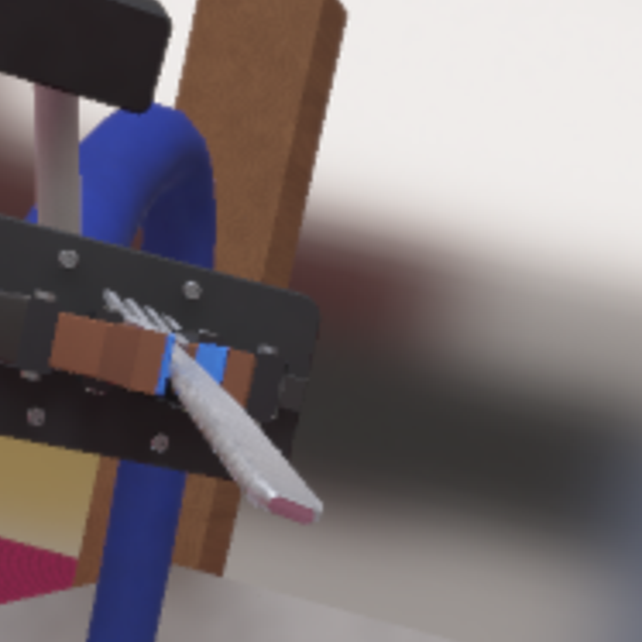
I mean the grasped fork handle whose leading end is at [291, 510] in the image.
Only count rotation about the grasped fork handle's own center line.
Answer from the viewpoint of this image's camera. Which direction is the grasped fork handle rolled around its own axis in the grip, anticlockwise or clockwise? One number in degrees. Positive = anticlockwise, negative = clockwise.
-10
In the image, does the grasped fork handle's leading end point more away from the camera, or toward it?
toward
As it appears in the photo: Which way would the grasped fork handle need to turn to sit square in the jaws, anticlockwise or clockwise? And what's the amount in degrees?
anticlockwise, 10°
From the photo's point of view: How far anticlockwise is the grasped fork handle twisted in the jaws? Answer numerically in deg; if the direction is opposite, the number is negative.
-10
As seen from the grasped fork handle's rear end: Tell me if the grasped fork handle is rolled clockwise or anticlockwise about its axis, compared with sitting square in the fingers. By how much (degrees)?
anticlockwise, 10°
